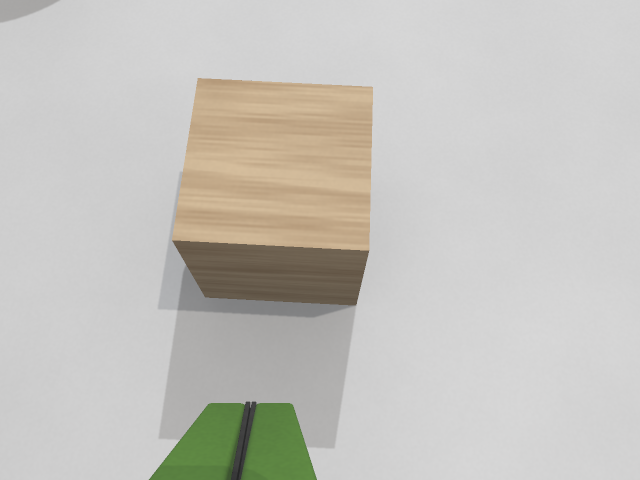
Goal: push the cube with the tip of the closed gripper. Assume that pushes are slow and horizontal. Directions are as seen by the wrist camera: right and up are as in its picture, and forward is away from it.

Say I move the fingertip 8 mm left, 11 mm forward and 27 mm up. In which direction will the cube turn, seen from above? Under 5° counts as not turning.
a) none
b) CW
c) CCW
b

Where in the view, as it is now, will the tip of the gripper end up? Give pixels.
[211, 246]

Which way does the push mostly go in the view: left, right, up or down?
up

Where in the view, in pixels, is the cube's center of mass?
[282, 200]

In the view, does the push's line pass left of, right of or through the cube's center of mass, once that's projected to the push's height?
Left of it

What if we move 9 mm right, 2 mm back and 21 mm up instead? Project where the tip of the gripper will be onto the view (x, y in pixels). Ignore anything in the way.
[306, 285]

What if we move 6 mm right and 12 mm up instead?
[286, 336]

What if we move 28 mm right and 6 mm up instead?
[429, 376]

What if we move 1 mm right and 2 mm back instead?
[259, 419]
